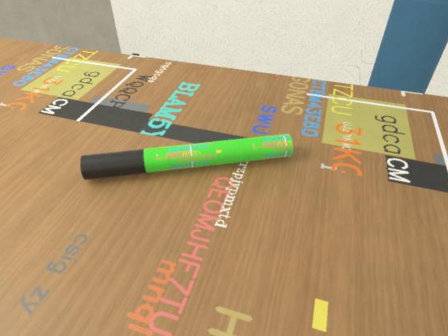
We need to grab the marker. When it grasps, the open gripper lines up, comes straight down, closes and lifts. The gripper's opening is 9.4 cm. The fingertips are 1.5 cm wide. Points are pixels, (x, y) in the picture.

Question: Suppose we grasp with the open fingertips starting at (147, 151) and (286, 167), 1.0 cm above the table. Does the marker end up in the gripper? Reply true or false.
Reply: false
